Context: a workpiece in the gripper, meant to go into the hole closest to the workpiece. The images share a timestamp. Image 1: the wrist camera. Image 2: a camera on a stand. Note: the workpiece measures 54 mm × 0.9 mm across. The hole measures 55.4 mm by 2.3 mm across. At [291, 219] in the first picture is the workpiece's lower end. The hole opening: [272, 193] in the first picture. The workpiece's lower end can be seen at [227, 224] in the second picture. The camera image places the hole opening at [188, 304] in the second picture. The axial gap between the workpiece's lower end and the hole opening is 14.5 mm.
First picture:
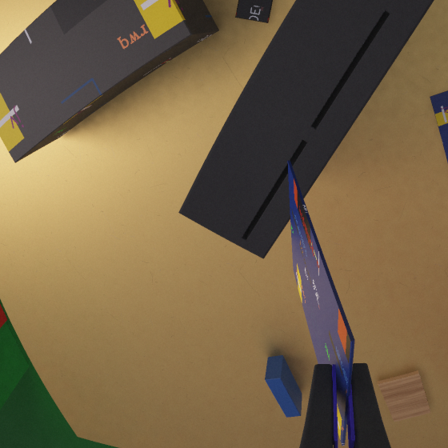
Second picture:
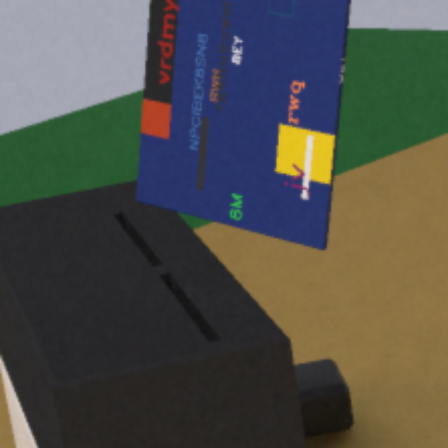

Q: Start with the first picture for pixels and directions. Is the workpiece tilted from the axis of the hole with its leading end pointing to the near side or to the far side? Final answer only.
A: near side
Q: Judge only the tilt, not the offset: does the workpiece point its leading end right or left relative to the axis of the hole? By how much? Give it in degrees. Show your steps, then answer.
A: Leading end at [291, 219]
50 mm back along its center line: [317, 307]
If it were straight, that would be at [280, 297]
The difference has a component of 38.5 px right
At about 3.27 px/mm, that's 38.5 / 3.27 = 11.8 mm
Its tail end leans asin(11.8 / 50) = 14° that way, so its leading end points left
=> 14° left
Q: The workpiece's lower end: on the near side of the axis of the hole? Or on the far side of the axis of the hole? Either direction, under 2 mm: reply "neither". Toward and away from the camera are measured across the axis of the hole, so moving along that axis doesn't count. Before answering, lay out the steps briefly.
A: The first picture: leading end at [291, 219], hole at [272, 193]
The second picture: leading end at [227, 224], hole at [188, 304]
Let g be the gap along the axis, d the offset away from the first picture's camera, and s the offset to the right in the first picture
s ≈ 10.0 mm
In the first picture it looks 8.4 mm out along the axis: 0.43 g + 0.9 d - 0.06 s = 8.4
In the second picture it looks 14.5 mm out along the axis: 0.96 g - 0.24 d + 0.13 s = 14.5
Solving: g = 14.5 mm, d = 3.1 mm
=> far side
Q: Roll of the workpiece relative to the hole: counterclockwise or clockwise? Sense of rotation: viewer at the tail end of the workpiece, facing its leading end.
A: counterclockwise
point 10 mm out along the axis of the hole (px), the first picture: [269, 203]
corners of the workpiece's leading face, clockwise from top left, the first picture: [287, 163], [290, 163], [294, 266], [292, 267]
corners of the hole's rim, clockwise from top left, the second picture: [159, 273], [169, 271], [221, 339], [210, 341]
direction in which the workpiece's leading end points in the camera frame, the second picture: [-0.09, 0.95, 0.29]
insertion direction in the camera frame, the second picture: [0.14, 0.92, 0.36]
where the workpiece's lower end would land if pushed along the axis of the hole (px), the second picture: [238, 293]
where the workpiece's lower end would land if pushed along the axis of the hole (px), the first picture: [293, 204]
